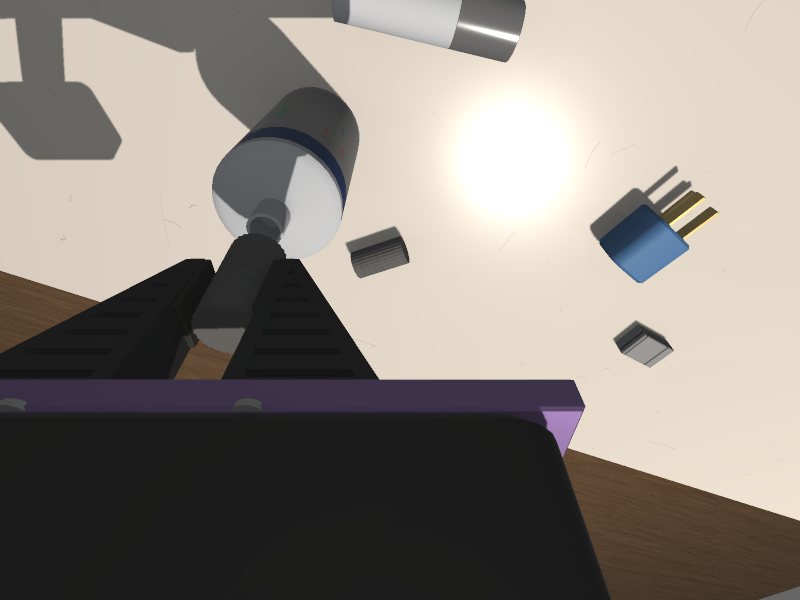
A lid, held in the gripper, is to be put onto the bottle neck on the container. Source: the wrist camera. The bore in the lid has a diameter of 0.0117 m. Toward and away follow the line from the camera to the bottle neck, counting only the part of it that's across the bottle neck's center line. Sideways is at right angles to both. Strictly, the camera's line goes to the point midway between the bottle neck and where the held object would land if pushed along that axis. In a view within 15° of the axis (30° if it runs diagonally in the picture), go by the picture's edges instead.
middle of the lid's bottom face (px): (258, 257)
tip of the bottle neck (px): (264, 230)
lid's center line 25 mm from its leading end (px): (233, 317)
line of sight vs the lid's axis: 38 deg
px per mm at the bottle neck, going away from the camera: 2.9
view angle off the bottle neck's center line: 33 deg
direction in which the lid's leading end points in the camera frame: [-0.03, -0.64, 0.77]
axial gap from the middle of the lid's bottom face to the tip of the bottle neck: 9.3 mm
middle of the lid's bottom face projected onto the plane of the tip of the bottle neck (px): (267, 240)
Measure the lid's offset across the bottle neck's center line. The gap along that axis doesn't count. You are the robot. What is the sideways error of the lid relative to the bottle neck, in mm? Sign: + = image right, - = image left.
+1.9 mm
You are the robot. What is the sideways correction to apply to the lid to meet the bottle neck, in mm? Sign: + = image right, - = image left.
-1.9 mm
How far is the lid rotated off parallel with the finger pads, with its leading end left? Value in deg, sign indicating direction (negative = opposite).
1
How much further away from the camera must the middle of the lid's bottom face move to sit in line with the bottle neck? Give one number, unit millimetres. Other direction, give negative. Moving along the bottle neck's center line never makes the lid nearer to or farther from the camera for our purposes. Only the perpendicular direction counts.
-2.7
